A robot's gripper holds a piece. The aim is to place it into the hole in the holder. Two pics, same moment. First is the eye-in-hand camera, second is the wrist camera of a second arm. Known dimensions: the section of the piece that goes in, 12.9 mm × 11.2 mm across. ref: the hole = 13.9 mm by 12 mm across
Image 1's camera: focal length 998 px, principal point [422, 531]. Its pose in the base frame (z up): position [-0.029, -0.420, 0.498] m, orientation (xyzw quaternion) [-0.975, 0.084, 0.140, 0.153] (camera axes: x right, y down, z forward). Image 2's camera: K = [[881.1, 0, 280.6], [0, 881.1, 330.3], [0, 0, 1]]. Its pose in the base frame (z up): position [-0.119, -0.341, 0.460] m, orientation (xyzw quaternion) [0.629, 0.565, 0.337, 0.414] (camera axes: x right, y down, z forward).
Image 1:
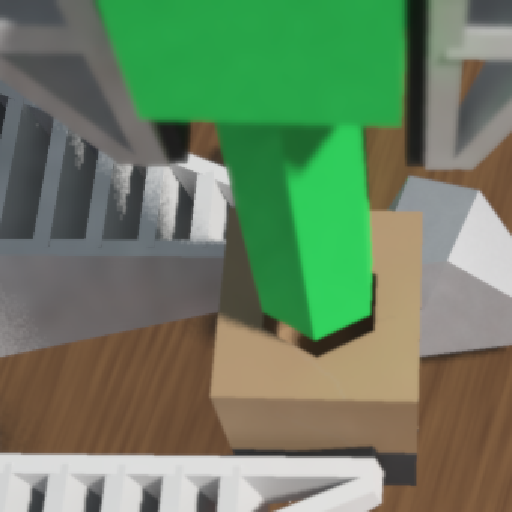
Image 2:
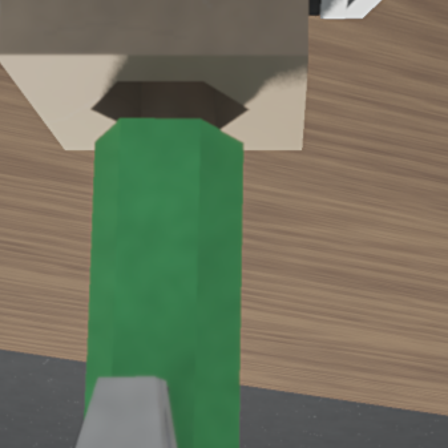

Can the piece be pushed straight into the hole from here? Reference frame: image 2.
Yes. It's lined up and straight, so guide it straight in.
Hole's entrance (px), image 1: [320, 300]
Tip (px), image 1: [318, 285]
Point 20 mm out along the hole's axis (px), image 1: [301, 178]
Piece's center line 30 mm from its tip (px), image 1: [286, 69]
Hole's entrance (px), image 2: [169, 109]
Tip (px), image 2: [169, 142]
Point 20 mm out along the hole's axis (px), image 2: [166, 338]
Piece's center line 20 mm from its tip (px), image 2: [163, 373]
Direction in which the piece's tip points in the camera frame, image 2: [0.01, -0.99, 0.12]
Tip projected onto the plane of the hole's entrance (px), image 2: [169, 109]
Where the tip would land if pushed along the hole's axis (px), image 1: [320, 301]
